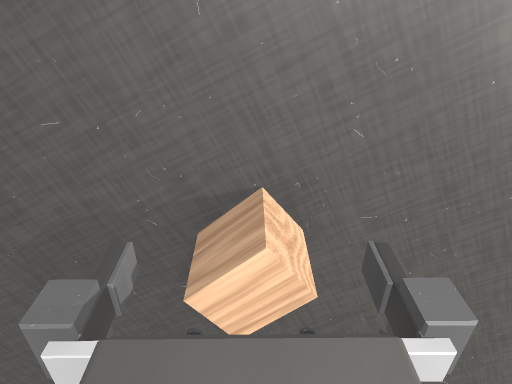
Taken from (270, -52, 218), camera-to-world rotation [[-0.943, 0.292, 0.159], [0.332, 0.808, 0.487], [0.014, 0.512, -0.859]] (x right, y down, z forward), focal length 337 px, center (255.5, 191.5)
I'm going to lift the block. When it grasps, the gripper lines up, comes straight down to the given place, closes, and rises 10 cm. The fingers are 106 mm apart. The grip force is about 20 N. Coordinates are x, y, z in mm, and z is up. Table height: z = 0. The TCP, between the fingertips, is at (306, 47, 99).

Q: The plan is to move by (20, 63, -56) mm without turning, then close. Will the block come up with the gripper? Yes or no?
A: Yes

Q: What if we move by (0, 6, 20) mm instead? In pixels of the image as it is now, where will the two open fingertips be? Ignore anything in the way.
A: (128, 299) and (380, 297)

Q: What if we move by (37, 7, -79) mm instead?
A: (127, 200) and (280, 199)
